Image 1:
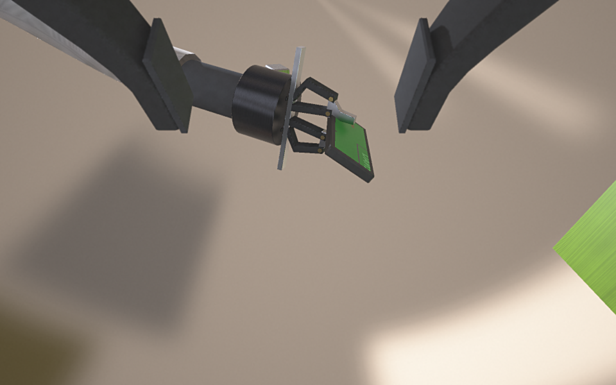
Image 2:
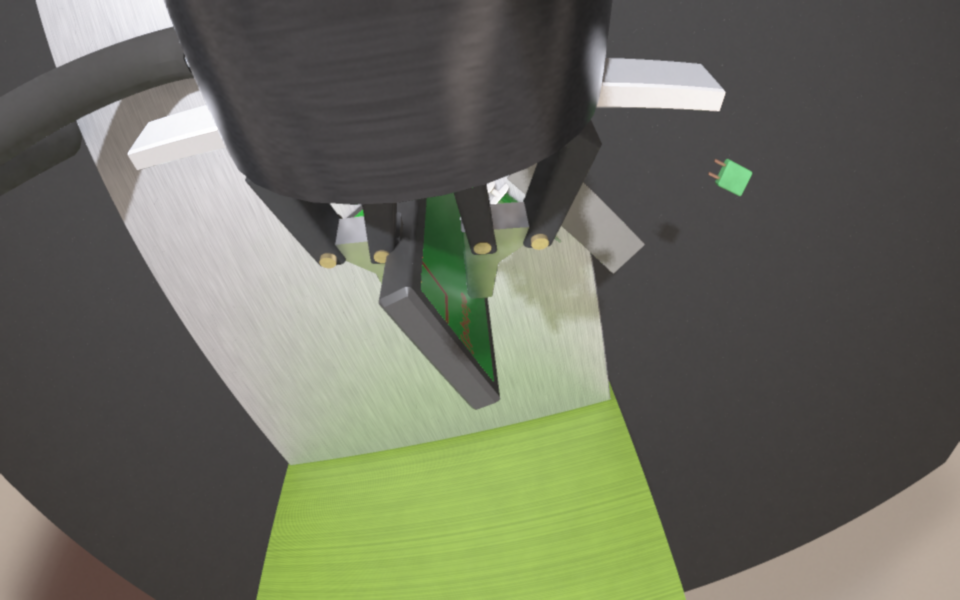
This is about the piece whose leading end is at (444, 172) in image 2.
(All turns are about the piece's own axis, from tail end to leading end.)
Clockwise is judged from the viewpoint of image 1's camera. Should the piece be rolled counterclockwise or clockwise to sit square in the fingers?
counterclockwise

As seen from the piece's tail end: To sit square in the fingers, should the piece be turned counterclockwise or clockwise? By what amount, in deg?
clockwise, 24°
